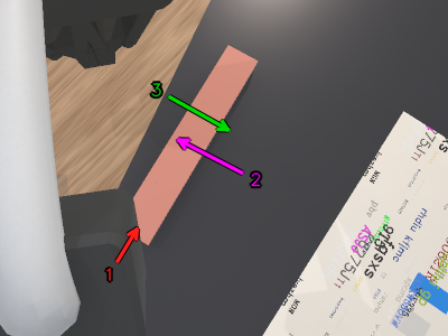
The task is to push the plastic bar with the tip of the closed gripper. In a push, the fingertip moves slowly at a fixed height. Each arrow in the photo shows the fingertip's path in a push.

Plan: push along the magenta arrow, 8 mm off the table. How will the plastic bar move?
It slides, and turns clockwise by about 25° (seen from above).
